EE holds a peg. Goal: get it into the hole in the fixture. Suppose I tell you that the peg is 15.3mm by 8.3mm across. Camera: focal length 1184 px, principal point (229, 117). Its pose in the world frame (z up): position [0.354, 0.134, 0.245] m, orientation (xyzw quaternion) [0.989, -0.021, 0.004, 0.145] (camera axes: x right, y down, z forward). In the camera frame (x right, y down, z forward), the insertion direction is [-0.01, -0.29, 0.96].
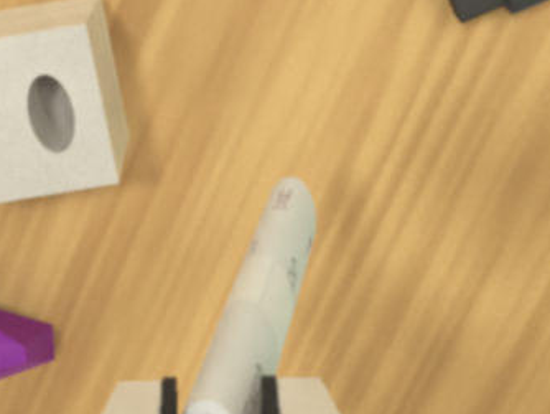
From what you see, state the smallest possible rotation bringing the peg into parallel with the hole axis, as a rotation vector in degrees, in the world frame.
[-2, 11, 0]
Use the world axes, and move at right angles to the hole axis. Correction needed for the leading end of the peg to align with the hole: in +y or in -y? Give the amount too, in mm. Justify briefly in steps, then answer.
Move right ≈ -43.9 mm, along [0.98, -0.17, 0.00]
Move away from the camera ≈ -1.6 mm, along [-0.17, -0.98, 0.00]
y: -43.9 × -0.17 + -1.6 × -0.98 = 9.0 mm
Answer: 9.0 mm +y
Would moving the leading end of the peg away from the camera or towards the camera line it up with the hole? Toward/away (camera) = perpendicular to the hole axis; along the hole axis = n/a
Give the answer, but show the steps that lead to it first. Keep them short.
Leading end at (291, 218), hole at (51, 114)
Gap along the axis ≈ 35.0 mm
Pushed straight in, it lands at (279, 151)
Its miss has a component of 8.2 px away from the camera
Scale that way ≈ 5.04 px/mm
Offset = 8.2 / 5.04 = 1.6 mm
Answer: Towards
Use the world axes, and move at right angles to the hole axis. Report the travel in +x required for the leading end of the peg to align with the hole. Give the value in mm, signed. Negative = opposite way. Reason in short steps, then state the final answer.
Move right ≈ -43.9 mm, along [0.98, -0.17, 0.00]
Move away from the camera ≈ -1.6 mm, along [-0.17, -0.98, 0.00]
x: -43.9 × 0.98 + -1.6 × -0.17 = -42.8 mm
Answer: -42.8
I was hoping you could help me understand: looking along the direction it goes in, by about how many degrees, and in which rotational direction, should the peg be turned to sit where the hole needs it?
9° counterclockwise
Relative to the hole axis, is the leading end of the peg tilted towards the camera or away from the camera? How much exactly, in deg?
4° towards
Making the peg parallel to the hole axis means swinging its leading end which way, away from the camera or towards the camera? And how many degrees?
4° away
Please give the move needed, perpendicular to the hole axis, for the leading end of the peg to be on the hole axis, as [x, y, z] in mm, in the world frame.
[-42.9, 9.2, 0.0]
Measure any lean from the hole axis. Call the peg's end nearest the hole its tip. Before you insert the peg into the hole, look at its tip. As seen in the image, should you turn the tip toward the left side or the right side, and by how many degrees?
The left side, 11 degrees
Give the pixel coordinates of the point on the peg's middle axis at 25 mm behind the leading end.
(268, 287)
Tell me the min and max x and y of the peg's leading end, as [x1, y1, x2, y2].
[272, 180, 311, 255]
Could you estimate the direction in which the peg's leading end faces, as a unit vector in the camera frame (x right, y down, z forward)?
[0.18, -0.32, 0.93]
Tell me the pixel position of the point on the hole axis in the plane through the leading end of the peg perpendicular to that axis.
(22, 176)
